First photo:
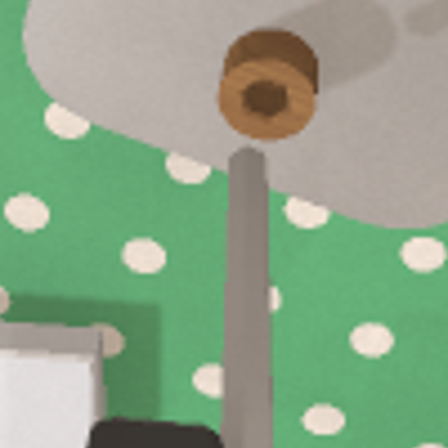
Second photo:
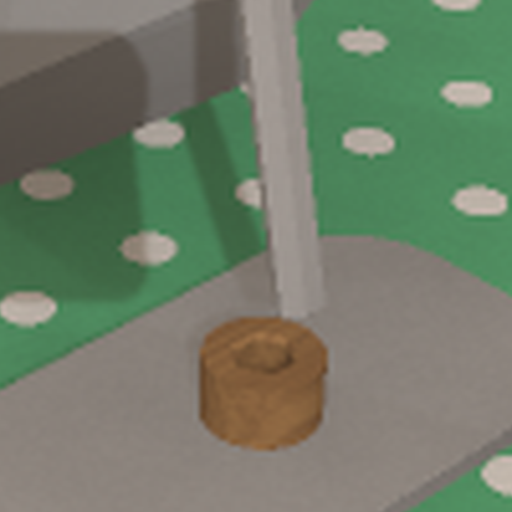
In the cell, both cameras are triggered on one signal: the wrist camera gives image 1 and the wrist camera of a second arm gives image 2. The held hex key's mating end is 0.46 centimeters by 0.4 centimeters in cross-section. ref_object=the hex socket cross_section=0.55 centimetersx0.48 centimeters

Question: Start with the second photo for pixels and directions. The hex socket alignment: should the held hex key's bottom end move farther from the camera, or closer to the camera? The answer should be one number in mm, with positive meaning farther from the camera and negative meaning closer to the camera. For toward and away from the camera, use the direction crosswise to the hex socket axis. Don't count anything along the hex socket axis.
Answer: +2.7

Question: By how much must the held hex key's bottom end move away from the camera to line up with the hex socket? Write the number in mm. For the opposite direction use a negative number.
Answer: +2.7

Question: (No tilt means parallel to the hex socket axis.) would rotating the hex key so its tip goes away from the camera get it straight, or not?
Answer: yes

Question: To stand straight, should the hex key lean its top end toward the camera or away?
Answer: toward

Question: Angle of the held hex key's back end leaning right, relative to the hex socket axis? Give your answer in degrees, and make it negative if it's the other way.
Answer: -9

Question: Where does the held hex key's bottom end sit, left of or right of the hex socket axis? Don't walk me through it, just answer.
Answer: Right
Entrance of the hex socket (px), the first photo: (266, 100)
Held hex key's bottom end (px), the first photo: (248, 162)
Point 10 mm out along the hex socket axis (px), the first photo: (258, 154)
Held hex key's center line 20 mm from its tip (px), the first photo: (247, 250)
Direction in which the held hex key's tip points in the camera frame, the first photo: [-0.04, -0.25, 0.97]
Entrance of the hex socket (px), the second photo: (264, 352)
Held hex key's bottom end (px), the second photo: (300, 309)
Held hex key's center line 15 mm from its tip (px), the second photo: (281, 147)
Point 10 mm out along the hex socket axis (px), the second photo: (269, 259)
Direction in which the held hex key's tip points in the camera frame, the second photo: [0.14, 0.89, 0.43]
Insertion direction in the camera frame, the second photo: [-0.01, 0.81, 0.59]
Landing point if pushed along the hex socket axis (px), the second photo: (295, 372)
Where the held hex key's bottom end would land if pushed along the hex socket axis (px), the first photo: (254, 126)

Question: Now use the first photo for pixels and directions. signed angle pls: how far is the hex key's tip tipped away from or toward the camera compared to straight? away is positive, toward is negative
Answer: +13°

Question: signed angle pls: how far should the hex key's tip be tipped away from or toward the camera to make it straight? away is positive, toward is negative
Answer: -13°
